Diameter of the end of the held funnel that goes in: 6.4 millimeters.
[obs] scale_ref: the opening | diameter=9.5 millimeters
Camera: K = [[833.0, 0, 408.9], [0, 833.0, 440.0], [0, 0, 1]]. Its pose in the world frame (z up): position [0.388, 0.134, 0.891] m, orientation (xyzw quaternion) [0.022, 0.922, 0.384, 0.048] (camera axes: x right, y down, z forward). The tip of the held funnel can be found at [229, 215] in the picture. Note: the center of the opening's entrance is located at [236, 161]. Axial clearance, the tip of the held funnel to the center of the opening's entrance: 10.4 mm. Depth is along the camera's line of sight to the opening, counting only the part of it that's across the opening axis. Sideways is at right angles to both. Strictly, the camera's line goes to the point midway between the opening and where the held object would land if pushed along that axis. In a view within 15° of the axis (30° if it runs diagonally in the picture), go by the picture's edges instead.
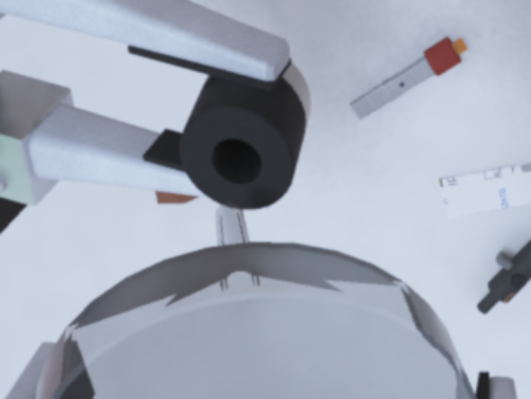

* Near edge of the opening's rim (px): [243, 141]
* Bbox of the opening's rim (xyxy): [211, 138, 261, 184]
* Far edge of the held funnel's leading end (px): [226, 227]
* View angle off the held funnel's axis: 30 degrees
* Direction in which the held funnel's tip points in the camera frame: [-0.23, -0.69, 0.68]
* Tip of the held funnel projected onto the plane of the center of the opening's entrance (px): [240, 183]

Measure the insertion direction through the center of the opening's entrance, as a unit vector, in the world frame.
[0.01, -0.08, -1.00]

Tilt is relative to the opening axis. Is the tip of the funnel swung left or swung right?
It's swung left.

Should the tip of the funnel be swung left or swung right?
It should be swung right.

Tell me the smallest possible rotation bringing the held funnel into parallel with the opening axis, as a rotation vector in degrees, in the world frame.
[-3, 16, -1]

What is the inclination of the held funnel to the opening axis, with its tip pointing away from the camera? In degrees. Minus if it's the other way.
11

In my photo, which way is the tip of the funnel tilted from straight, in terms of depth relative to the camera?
Away from the camera

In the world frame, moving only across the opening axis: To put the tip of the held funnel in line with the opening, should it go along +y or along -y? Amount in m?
-y, 0.0047 m

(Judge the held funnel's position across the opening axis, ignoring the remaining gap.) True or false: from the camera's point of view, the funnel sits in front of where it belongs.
False

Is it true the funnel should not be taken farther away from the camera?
Yes

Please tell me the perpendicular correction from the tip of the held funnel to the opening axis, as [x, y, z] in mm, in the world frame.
[-0.5, -4.7, 0.3]
